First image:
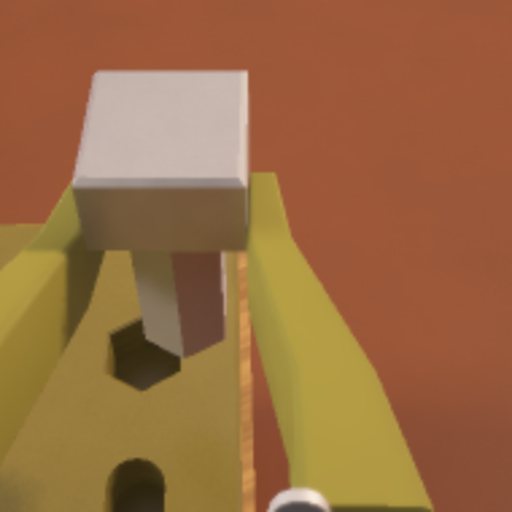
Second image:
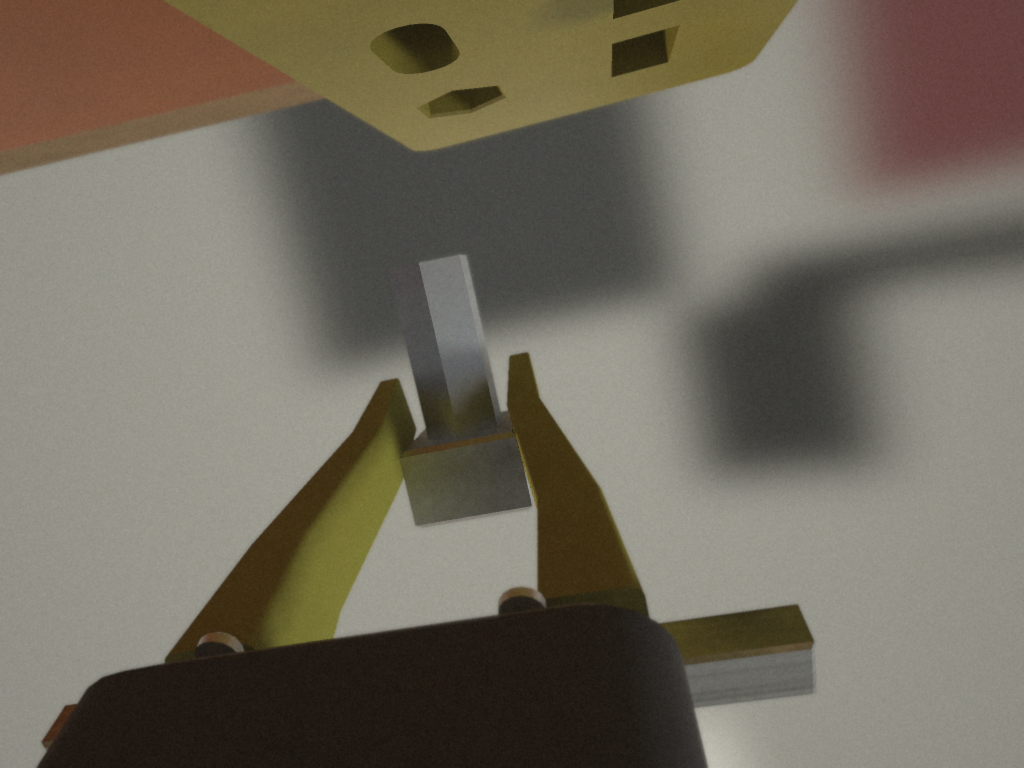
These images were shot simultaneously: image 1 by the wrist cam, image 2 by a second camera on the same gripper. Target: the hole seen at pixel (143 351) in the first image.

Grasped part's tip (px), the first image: (187, 319)
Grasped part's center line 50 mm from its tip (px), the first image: (164, 125)
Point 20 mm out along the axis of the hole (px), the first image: (133, 300)
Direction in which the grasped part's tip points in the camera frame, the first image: [0.03, 0.67, 0.74]
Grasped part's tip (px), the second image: (428, 262)
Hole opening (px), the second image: (462, 102)
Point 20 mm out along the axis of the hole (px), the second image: (483, 197)
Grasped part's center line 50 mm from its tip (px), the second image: (481, 496)
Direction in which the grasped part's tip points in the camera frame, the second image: [-0.21, -0.97, -0.13]
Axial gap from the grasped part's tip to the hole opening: 31.5 mm
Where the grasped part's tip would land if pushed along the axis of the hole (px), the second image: (392, 104)
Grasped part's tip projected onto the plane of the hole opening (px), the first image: (196, 400)
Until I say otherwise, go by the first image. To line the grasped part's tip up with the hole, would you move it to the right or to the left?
Left
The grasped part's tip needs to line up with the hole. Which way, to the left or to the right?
Left
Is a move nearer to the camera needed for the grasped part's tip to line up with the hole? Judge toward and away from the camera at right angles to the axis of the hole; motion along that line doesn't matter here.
No
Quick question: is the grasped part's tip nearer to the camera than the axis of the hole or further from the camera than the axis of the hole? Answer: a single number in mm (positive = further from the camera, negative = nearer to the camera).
-14.0
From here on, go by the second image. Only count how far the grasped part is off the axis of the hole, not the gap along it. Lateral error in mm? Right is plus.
-14.0 mm
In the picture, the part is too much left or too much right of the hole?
Too much left
